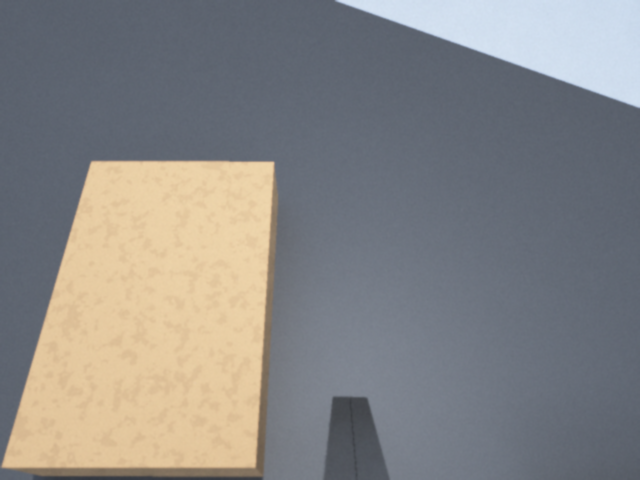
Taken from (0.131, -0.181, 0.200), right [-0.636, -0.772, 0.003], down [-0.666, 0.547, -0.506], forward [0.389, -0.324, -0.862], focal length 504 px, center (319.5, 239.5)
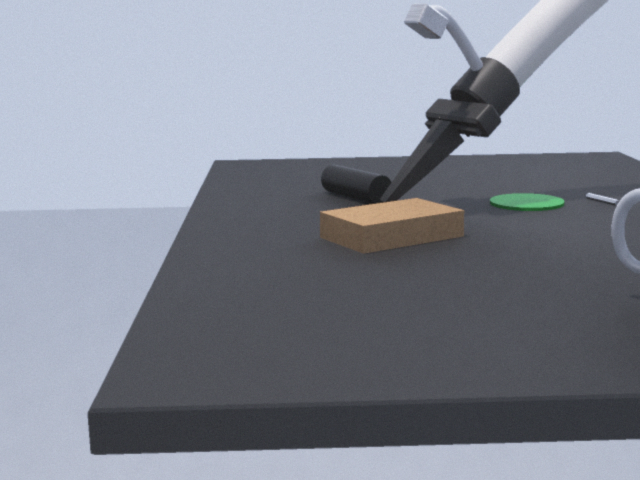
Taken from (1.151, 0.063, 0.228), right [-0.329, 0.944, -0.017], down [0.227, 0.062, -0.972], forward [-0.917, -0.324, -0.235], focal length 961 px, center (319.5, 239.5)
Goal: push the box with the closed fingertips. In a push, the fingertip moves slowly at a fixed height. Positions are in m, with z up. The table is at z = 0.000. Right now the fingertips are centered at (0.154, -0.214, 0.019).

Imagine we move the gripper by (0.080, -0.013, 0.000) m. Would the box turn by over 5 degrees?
Yes.
